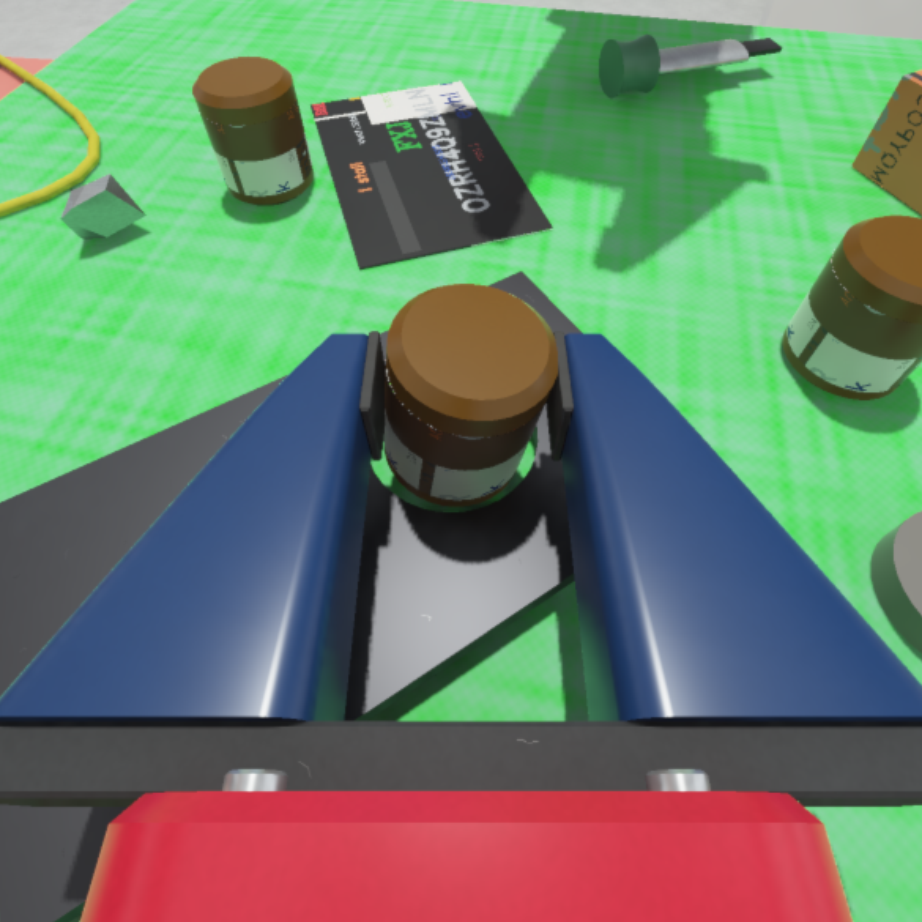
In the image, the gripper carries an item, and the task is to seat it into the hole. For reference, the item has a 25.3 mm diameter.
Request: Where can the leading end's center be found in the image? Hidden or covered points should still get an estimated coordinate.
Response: [451, 447]
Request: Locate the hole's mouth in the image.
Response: [452, 432]
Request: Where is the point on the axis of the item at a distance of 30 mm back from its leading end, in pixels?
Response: [474, 346]
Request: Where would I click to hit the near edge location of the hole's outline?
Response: [455, 512]
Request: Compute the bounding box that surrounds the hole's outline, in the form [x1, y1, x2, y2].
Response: [366, 365, 537, 511]
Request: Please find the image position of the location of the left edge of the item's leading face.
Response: [394, 445]
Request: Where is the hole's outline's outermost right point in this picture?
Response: [537, 428]
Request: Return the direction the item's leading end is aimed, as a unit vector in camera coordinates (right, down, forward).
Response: [-0.13, 0.59, 0.80]
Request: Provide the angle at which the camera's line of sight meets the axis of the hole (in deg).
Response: 32.1 degrees
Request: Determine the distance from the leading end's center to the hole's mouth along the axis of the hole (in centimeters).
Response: 0.2 cm
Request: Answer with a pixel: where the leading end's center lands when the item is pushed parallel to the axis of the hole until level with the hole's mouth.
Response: [452, 451]
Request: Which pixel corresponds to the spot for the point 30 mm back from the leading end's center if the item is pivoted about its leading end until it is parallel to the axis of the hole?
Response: [447, 341]
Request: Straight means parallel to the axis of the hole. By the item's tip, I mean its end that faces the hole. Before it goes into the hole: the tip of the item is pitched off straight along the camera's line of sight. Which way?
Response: Away from the lens
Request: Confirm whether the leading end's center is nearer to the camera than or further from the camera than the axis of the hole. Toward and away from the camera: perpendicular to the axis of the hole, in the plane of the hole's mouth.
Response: Nearer
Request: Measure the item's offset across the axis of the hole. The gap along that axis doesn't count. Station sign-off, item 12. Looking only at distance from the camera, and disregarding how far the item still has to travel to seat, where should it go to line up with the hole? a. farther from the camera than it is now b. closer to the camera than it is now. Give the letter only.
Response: a
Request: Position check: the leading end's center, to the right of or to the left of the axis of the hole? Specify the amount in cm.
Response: 0.0 cm
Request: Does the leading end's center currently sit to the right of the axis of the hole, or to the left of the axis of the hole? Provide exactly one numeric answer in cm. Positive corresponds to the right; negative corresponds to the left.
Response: 0.0
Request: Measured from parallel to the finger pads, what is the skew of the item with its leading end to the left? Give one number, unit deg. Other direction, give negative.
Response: +7.4
